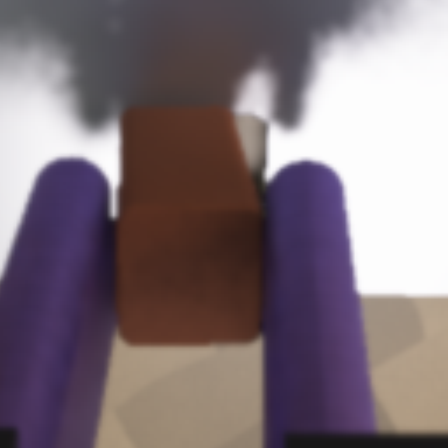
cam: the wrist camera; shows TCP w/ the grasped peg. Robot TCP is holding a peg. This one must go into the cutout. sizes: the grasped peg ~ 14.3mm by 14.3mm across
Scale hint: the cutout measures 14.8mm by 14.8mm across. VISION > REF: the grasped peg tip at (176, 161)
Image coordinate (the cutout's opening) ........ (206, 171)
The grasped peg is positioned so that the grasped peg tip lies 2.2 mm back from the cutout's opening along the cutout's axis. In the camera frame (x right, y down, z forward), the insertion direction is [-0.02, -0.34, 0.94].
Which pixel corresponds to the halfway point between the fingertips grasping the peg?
(190, 249)

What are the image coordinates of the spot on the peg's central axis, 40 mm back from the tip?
(188, 258)

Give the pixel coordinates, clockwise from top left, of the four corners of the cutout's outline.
(148, 113), (267, 117), (262, 228), (147, 225)

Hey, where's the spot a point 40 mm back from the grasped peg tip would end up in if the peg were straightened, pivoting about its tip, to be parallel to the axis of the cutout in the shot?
(156, 283)

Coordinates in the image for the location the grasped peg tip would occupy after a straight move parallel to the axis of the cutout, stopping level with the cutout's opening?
(177, 156)

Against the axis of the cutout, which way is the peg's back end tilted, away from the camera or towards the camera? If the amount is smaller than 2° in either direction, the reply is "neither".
Towards

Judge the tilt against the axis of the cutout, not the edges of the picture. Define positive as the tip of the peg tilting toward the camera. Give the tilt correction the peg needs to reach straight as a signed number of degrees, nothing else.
4

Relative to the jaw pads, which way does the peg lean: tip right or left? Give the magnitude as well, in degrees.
Left, 5°

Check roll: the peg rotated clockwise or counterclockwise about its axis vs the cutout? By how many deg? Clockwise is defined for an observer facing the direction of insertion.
Counterclockwise, 1°

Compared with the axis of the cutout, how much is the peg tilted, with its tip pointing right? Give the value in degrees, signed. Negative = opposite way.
-4

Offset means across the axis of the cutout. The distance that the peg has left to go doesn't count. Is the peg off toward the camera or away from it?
toward

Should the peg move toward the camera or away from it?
away

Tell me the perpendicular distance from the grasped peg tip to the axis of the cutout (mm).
4 mm
